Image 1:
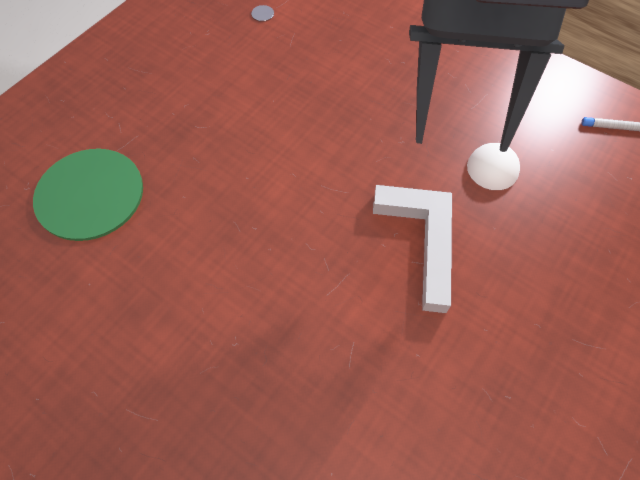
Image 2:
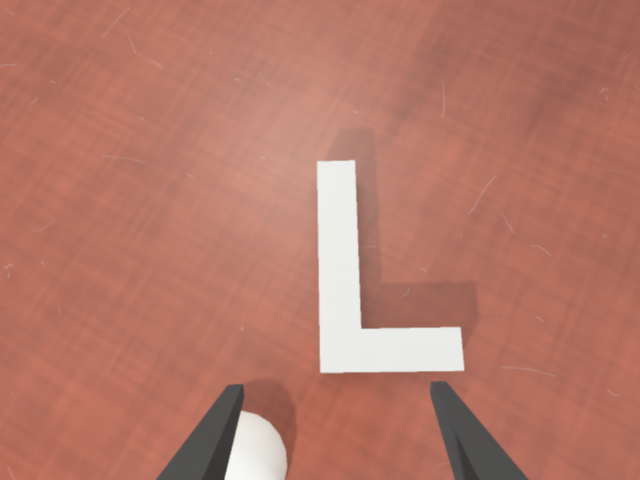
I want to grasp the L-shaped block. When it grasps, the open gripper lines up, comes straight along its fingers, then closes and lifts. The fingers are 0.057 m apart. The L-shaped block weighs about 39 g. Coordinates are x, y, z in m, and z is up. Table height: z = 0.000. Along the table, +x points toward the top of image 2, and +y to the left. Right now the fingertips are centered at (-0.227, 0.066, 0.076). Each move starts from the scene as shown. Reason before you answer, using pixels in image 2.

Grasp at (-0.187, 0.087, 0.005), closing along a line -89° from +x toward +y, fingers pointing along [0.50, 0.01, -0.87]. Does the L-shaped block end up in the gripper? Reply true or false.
Open fingertips: (234, 287) and (349, 285)
Their height above the table: 0.005 m
Way in: a finger hits the L-shaped block at (358, 300).
Answer: false

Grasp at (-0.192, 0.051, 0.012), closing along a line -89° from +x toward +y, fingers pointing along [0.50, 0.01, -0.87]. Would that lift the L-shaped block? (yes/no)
Open fingertips: (307, 296) and (428, 294)
Their height above the table: 0.012 m
Way in: clear.
The fingers overlap it by 0.007 m from their tips.
Width at the pads: 0.018 m
Once gripped, the pads press on it head-on.
Weight: about 39 g
Center of mass: (359, 288)
The pads can hold that.
Answer: yes

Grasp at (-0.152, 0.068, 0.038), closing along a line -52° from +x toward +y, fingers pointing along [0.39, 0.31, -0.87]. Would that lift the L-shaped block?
Open fingertips: (277, 237) and (380, 159)
Their height above the table: 0.038 m
Way in: clear.
Between the pads: nothing. They close 0.023 m short of it.
Answer: No.

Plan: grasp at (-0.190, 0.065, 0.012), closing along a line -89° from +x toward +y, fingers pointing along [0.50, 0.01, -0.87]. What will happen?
Open fingertips: (277, 292) and (397, 290)
Their height above the table: 0.012 m
Way in: clear.
The fingers overlap it by 0.006 m from their tips.
Width at the pads: 0.017 m
Once gripped, the pads press on it head-on.
Weight: about 39 g
Center of mass: (359, 288)
The pads can hold that.
Answer: It's held firmly, and lifts cleanly.

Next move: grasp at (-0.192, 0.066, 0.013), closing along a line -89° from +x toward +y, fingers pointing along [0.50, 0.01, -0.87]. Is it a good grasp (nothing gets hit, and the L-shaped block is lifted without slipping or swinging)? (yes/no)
Open fingertips: (274, 296) and (395, 293)
Their height above the table: 0.013 m
Way in: clear.
The fingers overlap it by 0.005 m from their tips.
Width at the pads: 0.018 m
Once gripped, the pads press on it head-on.
Weight: about 39 g
Center of mass: (359, 288)
The pads can hold that.
Answer: yes
